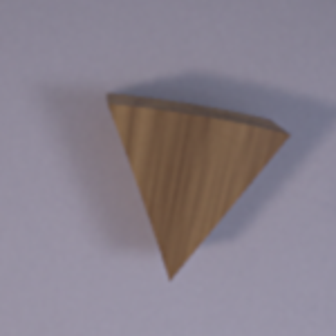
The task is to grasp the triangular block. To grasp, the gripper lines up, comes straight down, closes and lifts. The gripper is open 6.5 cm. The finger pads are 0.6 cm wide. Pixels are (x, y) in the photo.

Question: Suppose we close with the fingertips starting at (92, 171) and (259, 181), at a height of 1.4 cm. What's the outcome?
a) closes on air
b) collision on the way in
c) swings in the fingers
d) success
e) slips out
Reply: d
